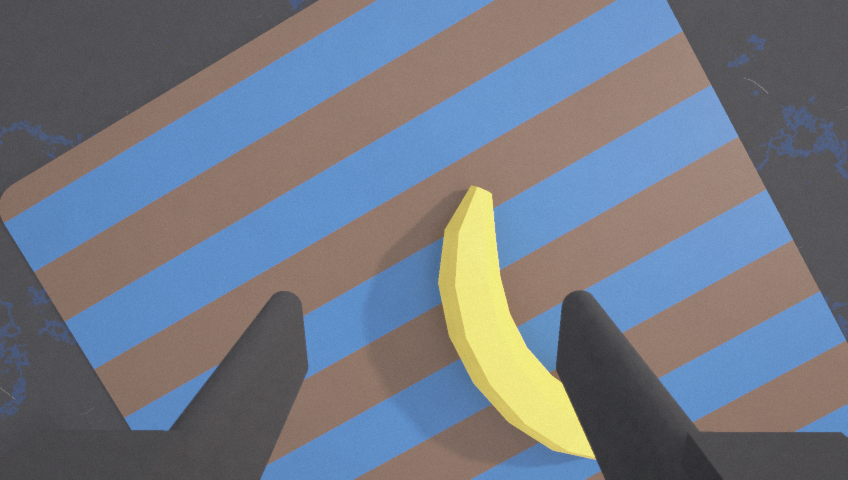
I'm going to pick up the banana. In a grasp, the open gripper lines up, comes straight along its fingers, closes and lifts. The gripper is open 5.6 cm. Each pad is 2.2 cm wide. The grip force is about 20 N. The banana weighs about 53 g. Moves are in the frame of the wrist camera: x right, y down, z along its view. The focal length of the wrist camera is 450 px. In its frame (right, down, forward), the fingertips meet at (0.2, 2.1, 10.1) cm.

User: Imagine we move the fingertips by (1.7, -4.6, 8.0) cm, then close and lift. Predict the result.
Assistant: The fingers miss it, and close on air.

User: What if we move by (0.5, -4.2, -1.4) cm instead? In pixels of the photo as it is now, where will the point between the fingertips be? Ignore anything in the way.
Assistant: (457, 132)

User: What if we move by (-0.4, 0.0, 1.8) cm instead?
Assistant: (414, 319)
